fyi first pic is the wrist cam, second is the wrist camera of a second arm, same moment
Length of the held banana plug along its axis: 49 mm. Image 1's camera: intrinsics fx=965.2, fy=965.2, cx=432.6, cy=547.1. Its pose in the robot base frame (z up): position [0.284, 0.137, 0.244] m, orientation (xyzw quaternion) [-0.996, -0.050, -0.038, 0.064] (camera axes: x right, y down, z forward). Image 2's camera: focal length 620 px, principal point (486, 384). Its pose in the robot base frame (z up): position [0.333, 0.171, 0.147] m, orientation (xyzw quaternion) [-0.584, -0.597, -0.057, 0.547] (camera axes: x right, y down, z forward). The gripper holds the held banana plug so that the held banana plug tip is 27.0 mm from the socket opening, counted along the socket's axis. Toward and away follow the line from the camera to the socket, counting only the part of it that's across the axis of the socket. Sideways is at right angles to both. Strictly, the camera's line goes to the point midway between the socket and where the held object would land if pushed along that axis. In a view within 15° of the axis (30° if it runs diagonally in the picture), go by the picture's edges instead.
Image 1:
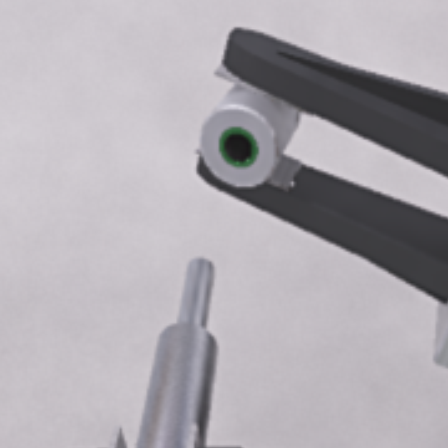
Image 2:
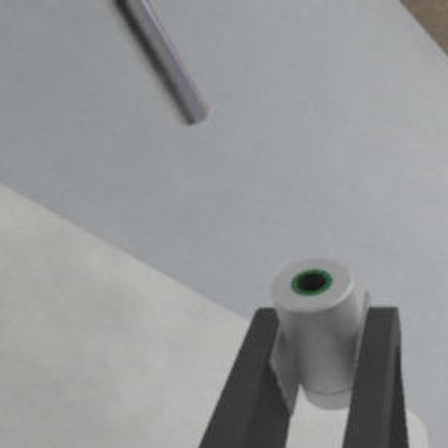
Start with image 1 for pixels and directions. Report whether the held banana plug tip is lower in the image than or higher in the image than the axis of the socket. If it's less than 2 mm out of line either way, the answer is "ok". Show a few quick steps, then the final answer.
Leading end at (201, 267), socket at (238, 147)
Gap along the axis ≈ 27.0 mm
Pushed straight in, it lands at (241, 199)
Its miss has a component of 52.3 px toward the bottom of the picture
Scale that way ≈ 6.4 px/mm
Offset = 52.3 / 6.4 = 8.2 mm
So: Lower
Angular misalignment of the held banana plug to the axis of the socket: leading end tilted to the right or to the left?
Left
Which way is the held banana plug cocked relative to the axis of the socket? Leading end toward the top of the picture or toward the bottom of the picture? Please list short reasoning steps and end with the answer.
Leading end at (201, 267)
30 mm back along its center line: (177, 409)
If it were straight, that would be at (139, 372)
The difference has a component of 40.2 px toward the bottom of the picture
At about 7.49 px/mm, that's 40.2 / 7.49 = 5.4 mm
Its back end leans asin(5.4 / 30) = 10° that way, so its leading end points toward the top of the picture
So: Up
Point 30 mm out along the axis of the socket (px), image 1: (190, 218)
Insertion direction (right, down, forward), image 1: [0.06, -0.63, 0.77]
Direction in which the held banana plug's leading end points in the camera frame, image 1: [-0.06, -0.76, 0.65]
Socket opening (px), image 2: (311, 282)
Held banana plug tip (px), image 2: (194, 118)
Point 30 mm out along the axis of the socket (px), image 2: (259, 82)
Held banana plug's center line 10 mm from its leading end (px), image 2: (145, 34)
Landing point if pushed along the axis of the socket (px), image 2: (256, 294)
